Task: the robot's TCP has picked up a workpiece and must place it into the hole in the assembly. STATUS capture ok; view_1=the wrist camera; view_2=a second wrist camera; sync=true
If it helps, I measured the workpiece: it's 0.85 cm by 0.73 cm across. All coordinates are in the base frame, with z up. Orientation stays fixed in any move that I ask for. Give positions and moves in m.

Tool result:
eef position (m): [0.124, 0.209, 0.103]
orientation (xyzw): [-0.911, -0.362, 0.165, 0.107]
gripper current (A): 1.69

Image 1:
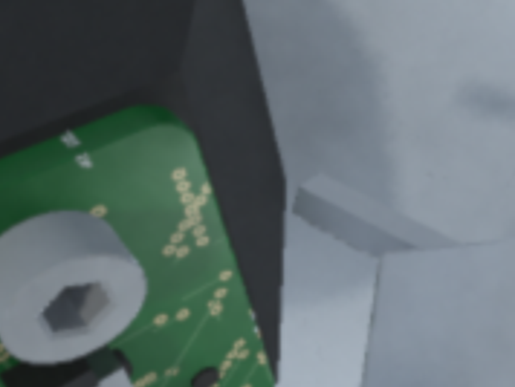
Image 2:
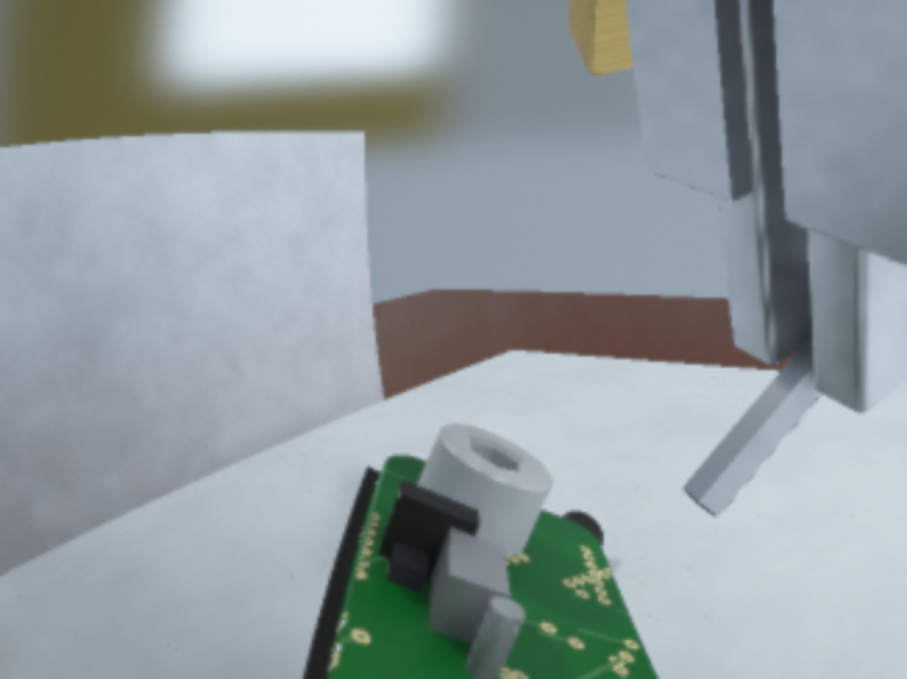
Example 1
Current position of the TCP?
[0.124, 0.209, 0.103]
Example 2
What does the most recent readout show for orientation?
[-0.911, -0.362, 0.165, 0.107]
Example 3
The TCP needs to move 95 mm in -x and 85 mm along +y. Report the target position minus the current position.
[-0.095, 0.085, 0.000]
